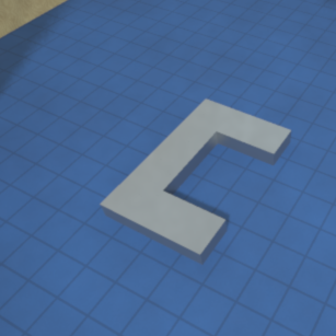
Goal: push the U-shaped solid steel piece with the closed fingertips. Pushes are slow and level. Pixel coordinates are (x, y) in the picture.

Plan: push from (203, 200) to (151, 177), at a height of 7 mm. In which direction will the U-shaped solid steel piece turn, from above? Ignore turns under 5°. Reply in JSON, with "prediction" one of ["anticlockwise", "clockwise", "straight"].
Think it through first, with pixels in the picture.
In the picture, it goes mostly left.
The center of mass is at (195, 166).
The push's line passes below the center of mass.
Pushing left, below the center of mass, turns it clockwise.
Answer: {"prediction": "clockwise"}
